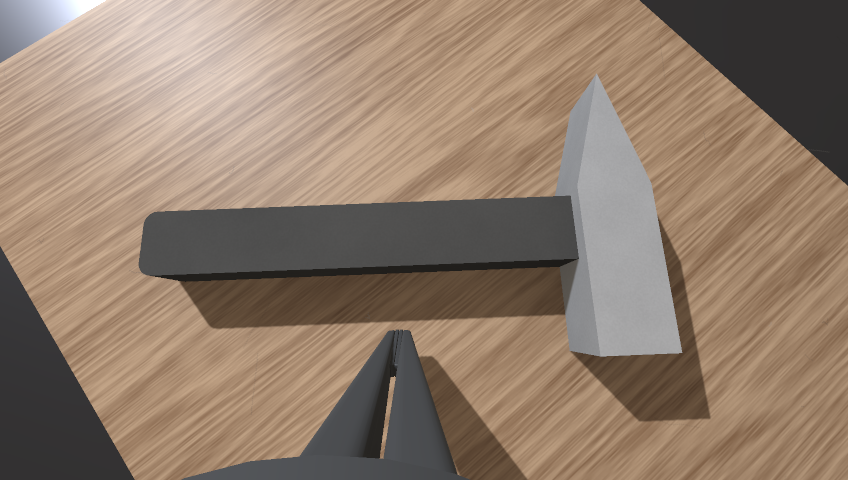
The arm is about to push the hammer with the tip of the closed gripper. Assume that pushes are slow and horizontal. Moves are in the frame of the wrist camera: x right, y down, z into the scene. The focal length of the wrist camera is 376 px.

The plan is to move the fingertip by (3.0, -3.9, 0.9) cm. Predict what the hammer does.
It slides, and turns clockwise by about 15° (seen from above).

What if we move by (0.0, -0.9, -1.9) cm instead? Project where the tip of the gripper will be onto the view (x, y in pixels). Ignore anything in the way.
(395, 322)

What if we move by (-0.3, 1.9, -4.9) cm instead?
(375, 457)
